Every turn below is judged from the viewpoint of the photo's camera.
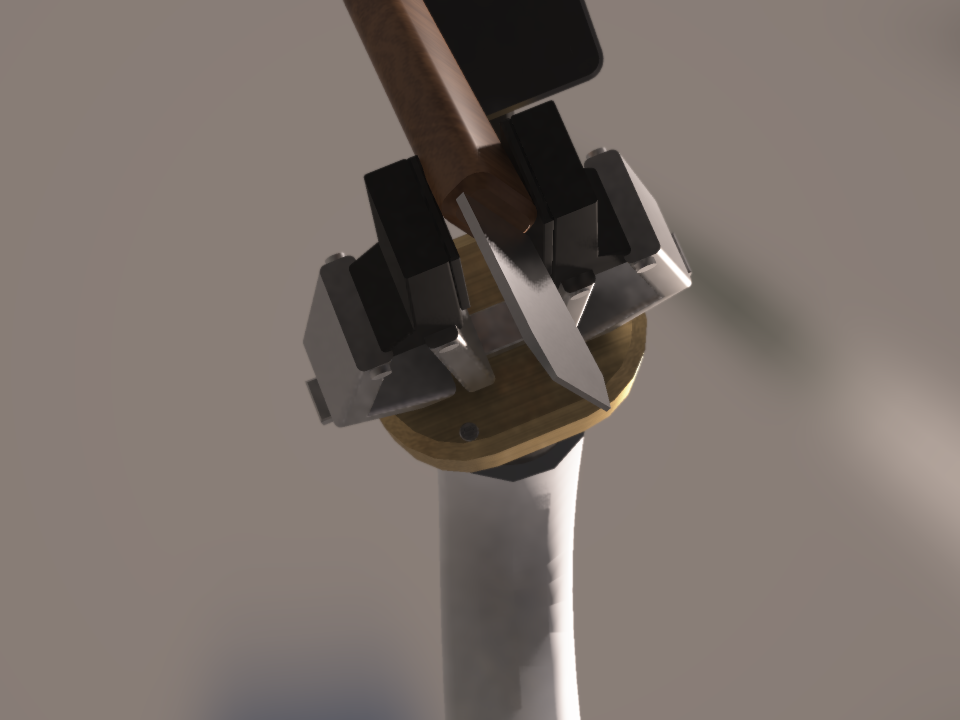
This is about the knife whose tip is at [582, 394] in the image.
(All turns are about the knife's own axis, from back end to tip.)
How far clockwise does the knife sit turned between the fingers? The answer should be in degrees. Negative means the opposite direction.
-30
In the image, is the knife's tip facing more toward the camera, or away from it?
toward
